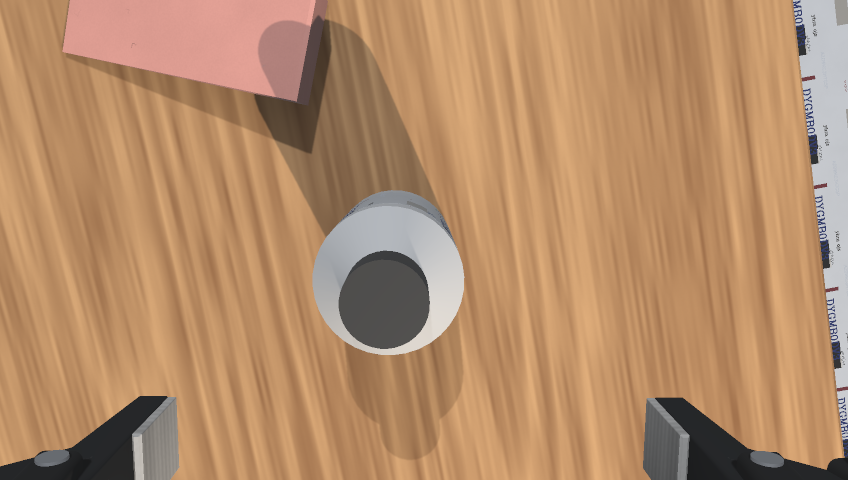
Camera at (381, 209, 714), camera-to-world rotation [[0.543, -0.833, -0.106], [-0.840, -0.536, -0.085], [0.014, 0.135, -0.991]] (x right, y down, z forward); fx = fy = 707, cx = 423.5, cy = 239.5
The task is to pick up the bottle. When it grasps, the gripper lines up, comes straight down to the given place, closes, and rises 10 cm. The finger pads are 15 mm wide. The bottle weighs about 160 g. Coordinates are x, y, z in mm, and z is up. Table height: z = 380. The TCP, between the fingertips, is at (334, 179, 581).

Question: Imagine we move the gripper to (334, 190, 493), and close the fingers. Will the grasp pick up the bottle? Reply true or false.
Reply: true

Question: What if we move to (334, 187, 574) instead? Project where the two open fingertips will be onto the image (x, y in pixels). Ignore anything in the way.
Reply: (153, 398) and (601, 399)

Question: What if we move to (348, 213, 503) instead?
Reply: (189, 229) and (496, 231)

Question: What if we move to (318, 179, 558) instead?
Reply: (176, 446) and (574, 447)

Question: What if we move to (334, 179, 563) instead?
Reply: (204, 400) and (618, 401)

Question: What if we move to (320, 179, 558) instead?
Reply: (182, 438) and (579, 438)
